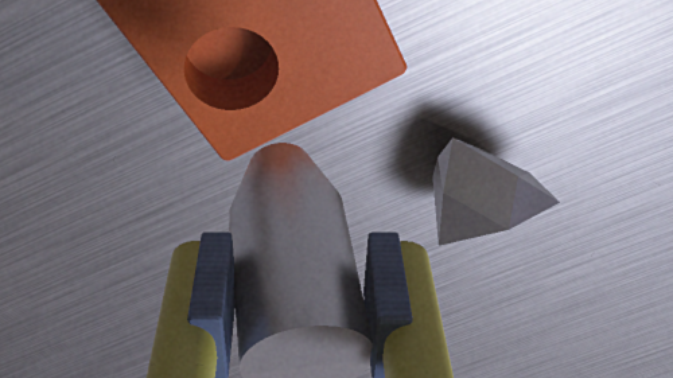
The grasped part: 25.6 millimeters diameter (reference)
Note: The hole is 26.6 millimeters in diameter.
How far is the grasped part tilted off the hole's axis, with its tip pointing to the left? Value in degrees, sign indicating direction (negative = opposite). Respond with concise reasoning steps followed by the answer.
Tip at (279,165)
50 mm back along its center line: (305,350)
If it were straight, that would be at (309,334)
The difference has a component of 5.7 px to the left
At about 5.33 px/mm, that's 5.7 / 5.33 = 1.1 mm
Its tail end leans asin(1.1 / 50) = 1° that way, so its tip points to the right
=> -1

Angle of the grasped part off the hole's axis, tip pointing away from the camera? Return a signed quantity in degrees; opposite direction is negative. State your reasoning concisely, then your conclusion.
Tip at (279,165)
50 mm back along its center line: (305,350)
If it were straight, that would be at (309,334)
The difference has a component of 16.6 px further from the camera
At about 3.18 px/mm, that's 16.6 / 3.18 = 5.2 mm
Its tail end leans asin(5.2 / 50) = 6° that way, so its tip points nearer to the camera
=> -6

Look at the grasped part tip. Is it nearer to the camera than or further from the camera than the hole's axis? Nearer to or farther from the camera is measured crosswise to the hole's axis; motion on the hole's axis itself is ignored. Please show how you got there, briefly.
Tip at (279,165), hole at (231,70)
Gap along the axis ≈ 43.0 mm
Pushed straight in, it lands at (262,69)
Its miss has a component of 3.5 px further from the camera
Scale that way ≈ 3.12 px/mm
Offset = 3.5 / 3.12 = 1.1 mm
=> Further
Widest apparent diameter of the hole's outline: 95 px
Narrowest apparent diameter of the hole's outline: 82 px
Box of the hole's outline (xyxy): [184, 27, 278, 110]
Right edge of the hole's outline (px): (278,64)
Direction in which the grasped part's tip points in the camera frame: [-0.12, -0.76, 0.64]
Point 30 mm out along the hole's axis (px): (239,134)
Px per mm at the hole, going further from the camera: 3.1
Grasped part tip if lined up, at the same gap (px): (243,166)
